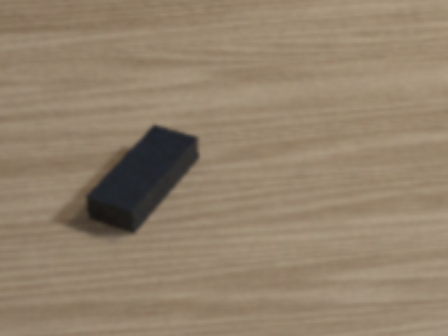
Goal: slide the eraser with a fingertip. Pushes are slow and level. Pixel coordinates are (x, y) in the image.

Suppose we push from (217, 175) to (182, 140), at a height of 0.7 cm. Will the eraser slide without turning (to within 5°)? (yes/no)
no
